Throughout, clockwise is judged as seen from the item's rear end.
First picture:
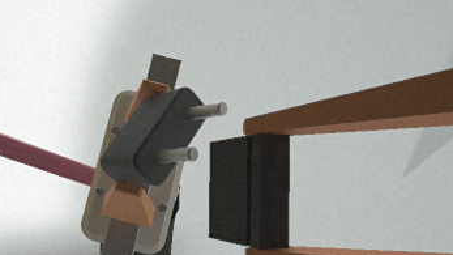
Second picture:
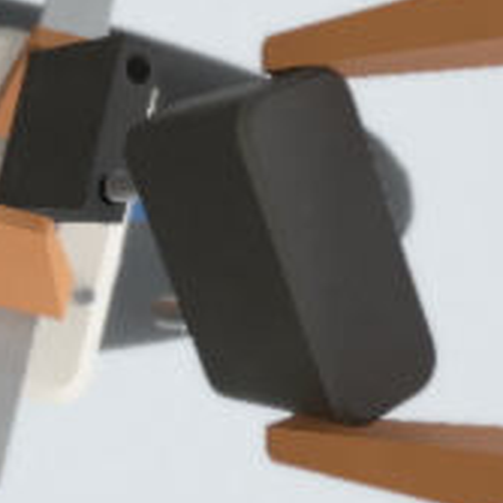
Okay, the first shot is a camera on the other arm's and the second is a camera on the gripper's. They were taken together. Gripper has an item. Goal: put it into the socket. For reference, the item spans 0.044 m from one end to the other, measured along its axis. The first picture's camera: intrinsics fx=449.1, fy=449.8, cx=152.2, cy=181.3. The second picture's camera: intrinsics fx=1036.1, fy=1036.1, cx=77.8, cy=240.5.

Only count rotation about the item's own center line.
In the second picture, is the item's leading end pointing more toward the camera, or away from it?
away

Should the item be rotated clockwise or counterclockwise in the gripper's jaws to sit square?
clockwise
